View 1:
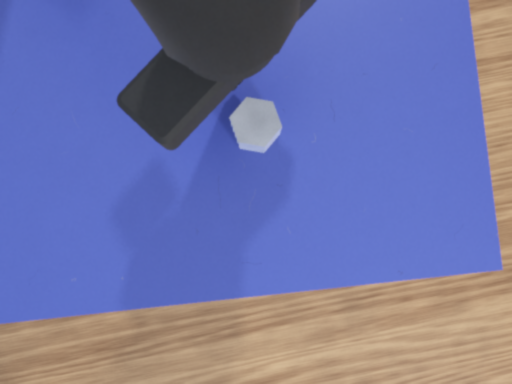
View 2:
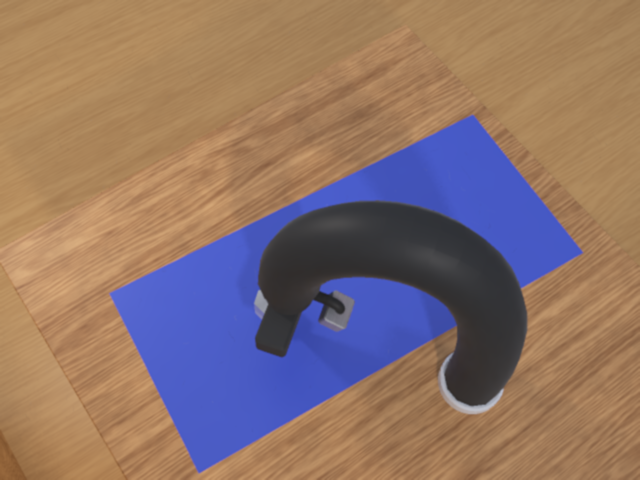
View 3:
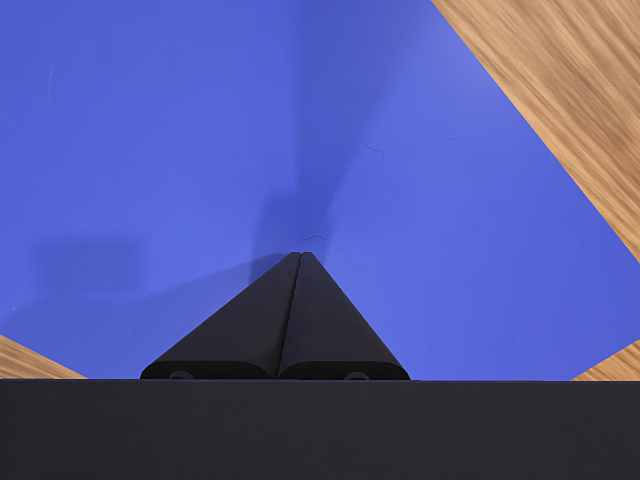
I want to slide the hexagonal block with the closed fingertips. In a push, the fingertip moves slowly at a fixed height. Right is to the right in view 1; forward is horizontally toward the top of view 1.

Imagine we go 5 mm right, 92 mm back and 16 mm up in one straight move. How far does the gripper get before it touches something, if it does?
About 18 mm
